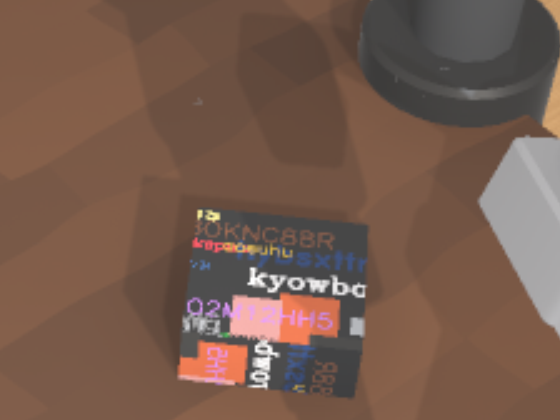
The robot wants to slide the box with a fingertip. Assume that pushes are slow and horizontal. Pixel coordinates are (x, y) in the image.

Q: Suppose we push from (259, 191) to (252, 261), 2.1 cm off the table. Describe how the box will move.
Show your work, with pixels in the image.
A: In the image, it goes mostly down.
The center of mass is at (274, 300). Projected to the push's height, it's at (275, 290).
The push's line passes left of the center of mass.
Pushing down, left of the center of mass, turns it counterclockwise.
Answer: It slides, and turns counterclockwise by about 15° (seen from above).
